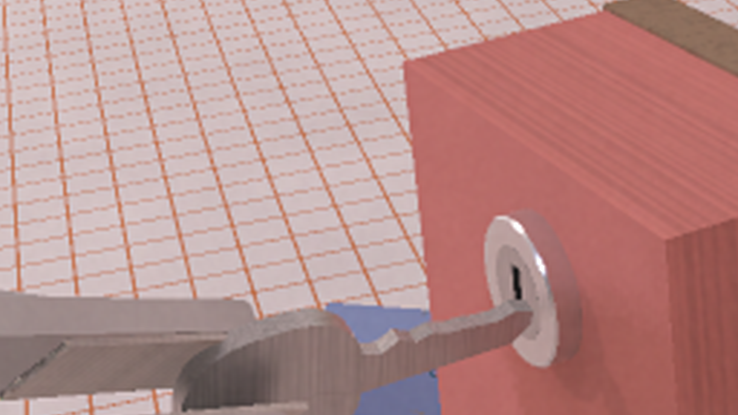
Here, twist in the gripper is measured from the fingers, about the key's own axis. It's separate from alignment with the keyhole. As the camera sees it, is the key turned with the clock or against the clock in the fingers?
against
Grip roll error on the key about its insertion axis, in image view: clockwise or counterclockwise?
counterclockwise
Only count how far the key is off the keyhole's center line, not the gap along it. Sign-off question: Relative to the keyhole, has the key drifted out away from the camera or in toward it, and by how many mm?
In toward the camera, 6 mm
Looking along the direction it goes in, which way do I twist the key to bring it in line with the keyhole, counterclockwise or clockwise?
Twist it 20° counterclockwise.
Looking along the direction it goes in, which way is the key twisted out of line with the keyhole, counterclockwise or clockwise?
It's twisted 20° clockwise out of line.
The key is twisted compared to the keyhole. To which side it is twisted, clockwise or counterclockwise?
Clockwise
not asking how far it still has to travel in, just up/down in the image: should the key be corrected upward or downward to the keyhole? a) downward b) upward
b
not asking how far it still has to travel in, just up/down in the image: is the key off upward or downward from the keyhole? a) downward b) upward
a
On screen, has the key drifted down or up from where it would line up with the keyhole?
Down
